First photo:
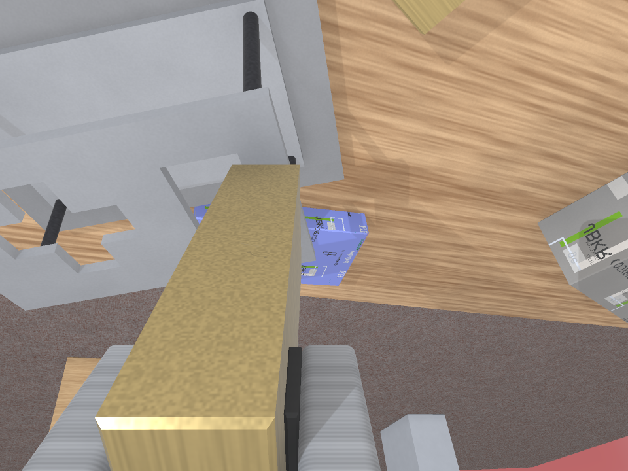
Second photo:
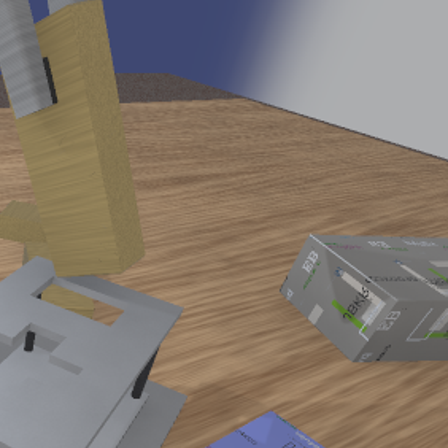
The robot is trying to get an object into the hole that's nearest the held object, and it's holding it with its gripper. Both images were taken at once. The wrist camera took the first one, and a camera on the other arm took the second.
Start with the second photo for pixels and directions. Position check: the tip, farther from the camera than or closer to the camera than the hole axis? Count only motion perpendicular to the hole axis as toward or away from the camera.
farther
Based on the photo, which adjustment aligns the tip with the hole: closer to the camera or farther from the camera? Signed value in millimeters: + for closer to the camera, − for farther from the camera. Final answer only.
14
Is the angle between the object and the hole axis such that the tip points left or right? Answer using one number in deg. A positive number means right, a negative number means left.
25.5
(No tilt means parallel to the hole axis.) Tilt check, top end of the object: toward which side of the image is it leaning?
Left
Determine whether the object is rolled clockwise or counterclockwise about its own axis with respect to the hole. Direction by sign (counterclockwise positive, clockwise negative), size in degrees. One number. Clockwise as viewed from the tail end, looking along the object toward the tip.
-10.4
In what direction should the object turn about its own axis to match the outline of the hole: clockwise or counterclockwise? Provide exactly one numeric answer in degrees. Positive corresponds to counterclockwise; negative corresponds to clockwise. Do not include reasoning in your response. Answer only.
10.4
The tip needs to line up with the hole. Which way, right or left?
left
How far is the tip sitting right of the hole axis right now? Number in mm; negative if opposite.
5
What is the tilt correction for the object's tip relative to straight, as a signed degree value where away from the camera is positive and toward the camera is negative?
+8.0°
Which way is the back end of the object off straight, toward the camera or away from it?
Away from the camera, by 8.0°.
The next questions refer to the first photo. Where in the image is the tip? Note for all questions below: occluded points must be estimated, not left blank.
[269, 219]
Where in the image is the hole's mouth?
[220, 204]
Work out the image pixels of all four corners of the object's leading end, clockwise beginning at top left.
[235, 166], [297, 166], [298, 267], [243, 267]
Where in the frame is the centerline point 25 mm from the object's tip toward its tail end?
[259, 261]
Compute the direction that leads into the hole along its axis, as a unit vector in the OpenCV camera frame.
[-0.10, -0.79, 0.61]
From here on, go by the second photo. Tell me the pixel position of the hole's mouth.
[80, 299]
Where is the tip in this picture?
[99, 267]
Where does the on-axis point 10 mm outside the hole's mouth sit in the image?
[84, 278]
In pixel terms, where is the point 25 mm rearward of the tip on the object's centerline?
[86, 209]
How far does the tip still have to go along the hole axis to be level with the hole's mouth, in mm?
9 mm
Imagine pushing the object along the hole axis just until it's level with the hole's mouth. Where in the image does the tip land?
[95, 286]
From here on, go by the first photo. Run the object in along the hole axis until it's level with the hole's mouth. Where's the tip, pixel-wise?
[267, 197]
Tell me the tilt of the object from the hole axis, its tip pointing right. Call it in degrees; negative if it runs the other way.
8.1
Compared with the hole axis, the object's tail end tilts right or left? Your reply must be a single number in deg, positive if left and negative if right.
8.1
